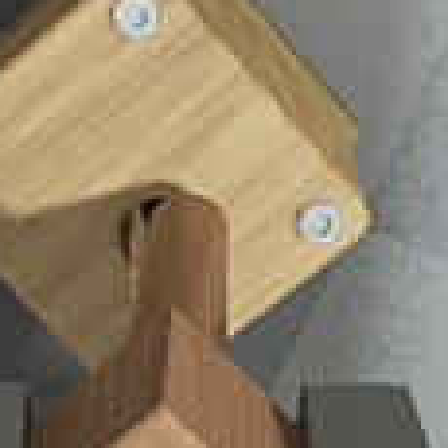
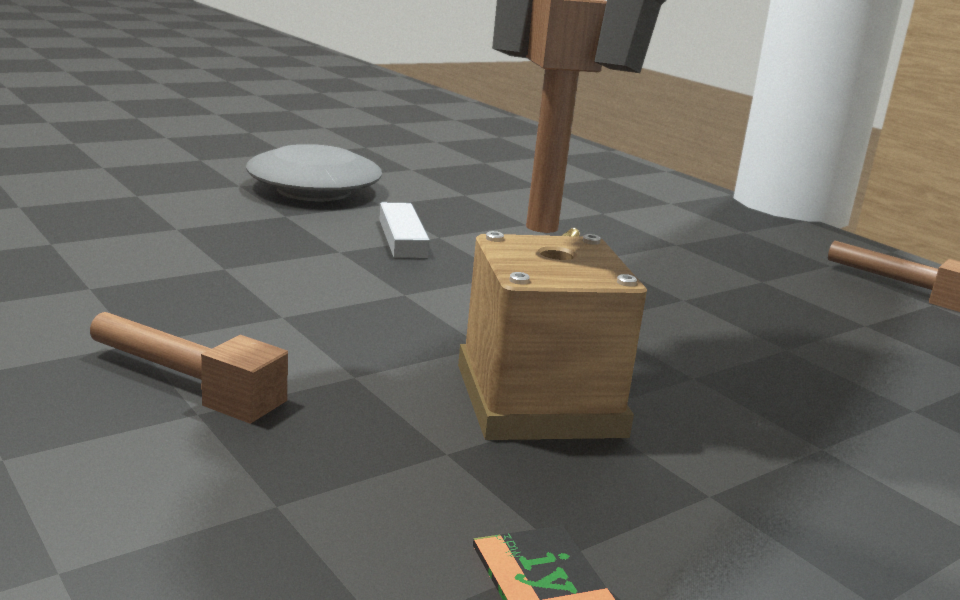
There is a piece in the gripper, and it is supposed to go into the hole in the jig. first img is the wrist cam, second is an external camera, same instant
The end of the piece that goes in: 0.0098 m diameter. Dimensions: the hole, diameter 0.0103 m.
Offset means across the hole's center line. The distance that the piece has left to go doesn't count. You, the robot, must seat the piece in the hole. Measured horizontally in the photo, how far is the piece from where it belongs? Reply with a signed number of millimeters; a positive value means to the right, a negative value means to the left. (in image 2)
-5.6 mm
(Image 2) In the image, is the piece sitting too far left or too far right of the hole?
Left
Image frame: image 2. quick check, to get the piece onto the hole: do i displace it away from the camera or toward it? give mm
away from the camera, 2.2 mm
